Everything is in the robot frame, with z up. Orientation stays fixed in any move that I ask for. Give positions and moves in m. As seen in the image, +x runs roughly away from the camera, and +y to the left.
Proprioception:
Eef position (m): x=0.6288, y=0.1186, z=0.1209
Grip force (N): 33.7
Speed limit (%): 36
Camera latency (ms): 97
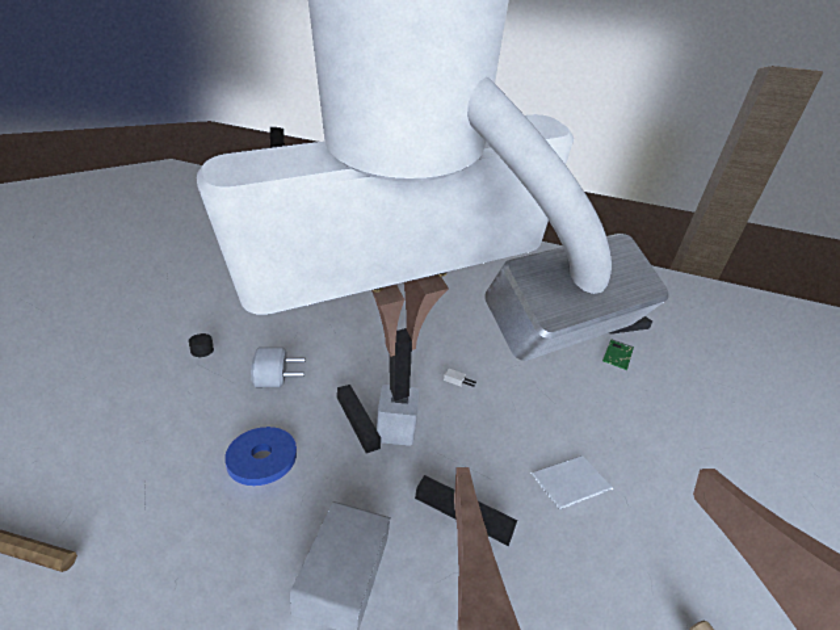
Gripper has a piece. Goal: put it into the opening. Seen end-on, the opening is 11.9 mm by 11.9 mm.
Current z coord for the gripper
0.1209
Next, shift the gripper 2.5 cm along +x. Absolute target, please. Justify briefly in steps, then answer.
Now at x=0.6288, y=0.1186, z=0.1209
Move by x=0.0250, y=0.0000, z=0.0000
x: 0.6288 + 0.0250 = 0.6538
y: 0.1186 + 0.0000 = 0.1186
z: 0.1209 + 0.0000 = 0.1209
Answer: x=0.6538, y=0.1186, z=0.1209
